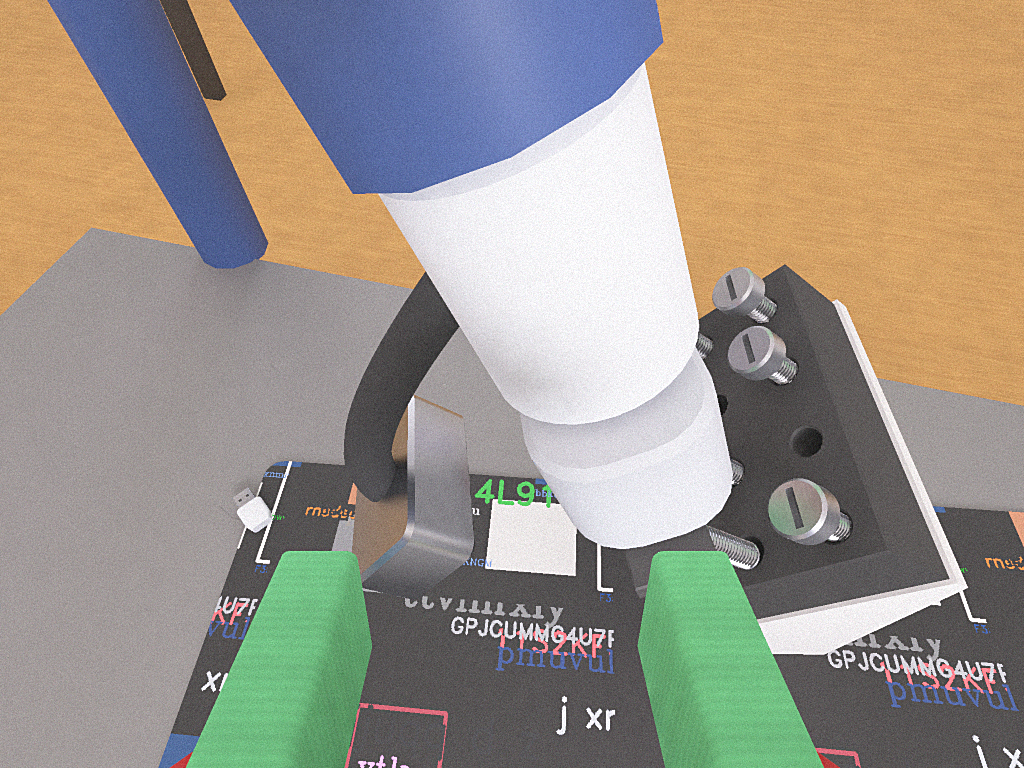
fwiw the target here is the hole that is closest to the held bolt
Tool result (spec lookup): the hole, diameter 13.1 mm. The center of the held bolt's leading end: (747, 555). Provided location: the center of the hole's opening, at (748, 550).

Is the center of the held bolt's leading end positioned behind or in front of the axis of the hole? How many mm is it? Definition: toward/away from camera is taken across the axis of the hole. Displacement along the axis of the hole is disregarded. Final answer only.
In front, 2 mm
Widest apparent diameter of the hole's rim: 31 px
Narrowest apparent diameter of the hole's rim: 27 px
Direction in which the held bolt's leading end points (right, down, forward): [0.80, 0.36, 0.48]
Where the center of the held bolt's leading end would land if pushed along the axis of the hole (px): (751, 557)
